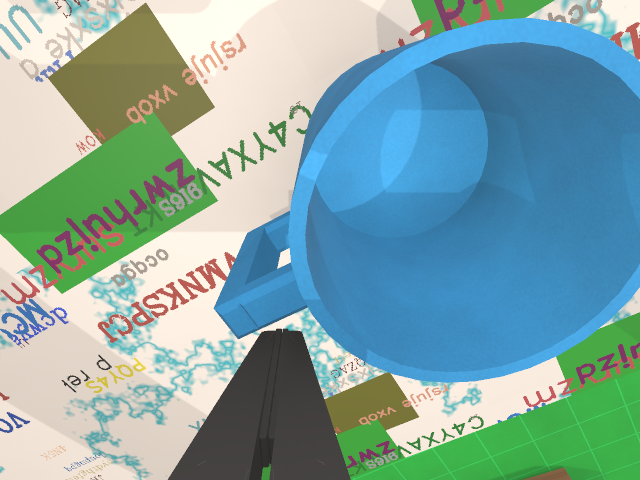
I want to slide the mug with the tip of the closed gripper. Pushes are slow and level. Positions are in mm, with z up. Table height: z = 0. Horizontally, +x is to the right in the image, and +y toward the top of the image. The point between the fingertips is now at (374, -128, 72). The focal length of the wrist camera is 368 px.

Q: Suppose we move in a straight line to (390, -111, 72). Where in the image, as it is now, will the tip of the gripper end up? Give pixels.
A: (340, 292)

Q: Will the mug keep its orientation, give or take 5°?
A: Yes

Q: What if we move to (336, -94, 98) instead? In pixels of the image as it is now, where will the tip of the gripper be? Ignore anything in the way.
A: (54, 292)

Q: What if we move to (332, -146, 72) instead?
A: (148, 389)

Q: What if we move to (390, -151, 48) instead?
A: (333, 348)

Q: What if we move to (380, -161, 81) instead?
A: (305, 450)

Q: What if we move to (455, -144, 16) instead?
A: (477, 288)

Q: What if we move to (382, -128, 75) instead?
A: (313, 349)

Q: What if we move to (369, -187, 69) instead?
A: (276, 468)

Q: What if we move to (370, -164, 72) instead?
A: (276, 429)
